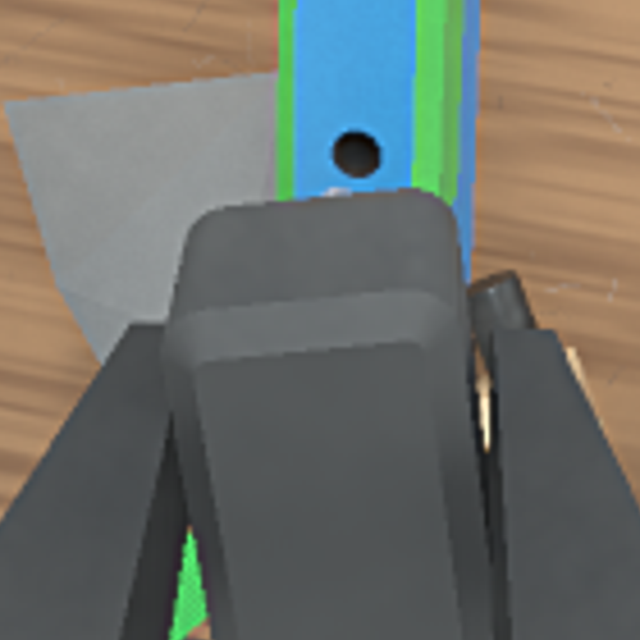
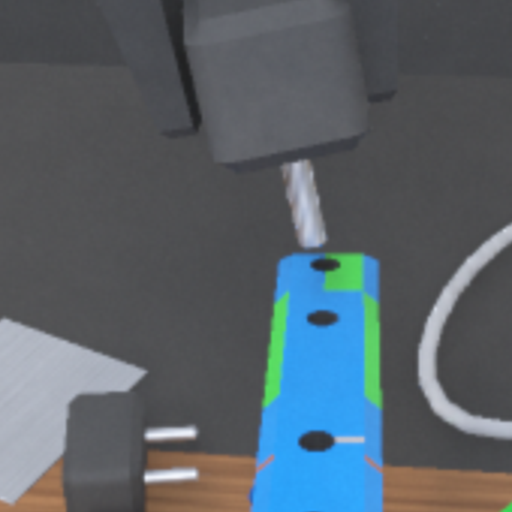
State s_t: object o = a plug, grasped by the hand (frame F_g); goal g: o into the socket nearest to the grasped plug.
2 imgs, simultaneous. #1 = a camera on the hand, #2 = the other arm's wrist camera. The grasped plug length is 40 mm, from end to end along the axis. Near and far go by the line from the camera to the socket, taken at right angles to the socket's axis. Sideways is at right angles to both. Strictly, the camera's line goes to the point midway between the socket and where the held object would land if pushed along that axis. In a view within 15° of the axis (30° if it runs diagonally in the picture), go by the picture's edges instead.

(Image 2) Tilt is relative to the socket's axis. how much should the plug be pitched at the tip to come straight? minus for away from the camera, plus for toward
-5°
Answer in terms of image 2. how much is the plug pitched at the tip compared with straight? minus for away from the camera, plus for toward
+5°
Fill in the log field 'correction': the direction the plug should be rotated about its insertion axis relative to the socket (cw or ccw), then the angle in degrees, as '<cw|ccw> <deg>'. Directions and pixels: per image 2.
cw 8
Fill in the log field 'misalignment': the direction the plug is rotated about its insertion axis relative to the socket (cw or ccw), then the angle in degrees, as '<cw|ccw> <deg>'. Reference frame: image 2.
ccw 8
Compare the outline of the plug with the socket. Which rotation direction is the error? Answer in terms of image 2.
Counterclockwise
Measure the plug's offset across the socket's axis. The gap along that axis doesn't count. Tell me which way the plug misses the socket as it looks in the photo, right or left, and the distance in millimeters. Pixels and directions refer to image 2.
Left, 2.5 millimeters
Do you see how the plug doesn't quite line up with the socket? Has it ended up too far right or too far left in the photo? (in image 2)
It's ended up too far left.
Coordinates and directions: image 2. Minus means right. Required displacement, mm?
-2.5 mm
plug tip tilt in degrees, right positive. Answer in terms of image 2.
10
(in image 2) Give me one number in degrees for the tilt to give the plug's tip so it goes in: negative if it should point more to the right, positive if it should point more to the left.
+10°
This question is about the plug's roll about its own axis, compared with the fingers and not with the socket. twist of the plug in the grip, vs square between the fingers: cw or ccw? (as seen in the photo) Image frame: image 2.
ccw
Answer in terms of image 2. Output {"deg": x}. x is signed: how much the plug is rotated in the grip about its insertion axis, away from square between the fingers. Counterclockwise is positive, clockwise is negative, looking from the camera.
{"deg": 8}
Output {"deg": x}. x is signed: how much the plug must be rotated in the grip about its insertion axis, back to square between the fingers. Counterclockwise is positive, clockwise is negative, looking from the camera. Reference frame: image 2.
{"deg": -8}
